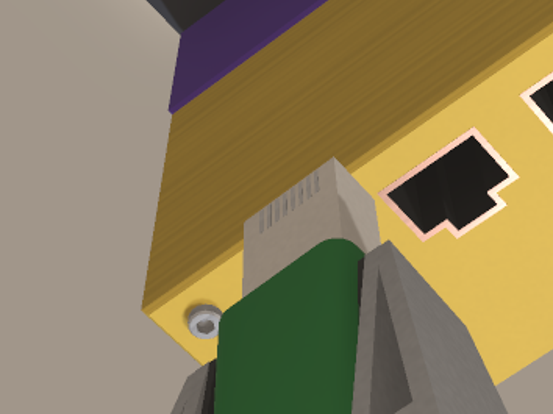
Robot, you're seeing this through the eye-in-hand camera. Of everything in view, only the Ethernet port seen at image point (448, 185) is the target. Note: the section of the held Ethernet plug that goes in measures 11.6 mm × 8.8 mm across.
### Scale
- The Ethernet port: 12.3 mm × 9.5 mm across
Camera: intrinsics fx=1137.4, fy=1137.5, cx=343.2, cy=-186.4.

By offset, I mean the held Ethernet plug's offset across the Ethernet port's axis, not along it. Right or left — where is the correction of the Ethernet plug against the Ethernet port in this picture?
Right
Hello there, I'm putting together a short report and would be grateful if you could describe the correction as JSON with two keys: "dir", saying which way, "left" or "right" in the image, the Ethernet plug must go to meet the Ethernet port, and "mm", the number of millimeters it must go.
{"dir": "right", "mm": 15}
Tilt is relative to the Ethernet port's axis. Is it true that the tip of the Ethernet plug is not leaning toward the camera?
Yes
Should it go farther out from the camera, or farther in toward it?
Farther out from the camera, 9 mm.
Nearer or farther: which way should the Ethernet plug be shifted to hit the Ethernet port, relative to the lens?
Farther
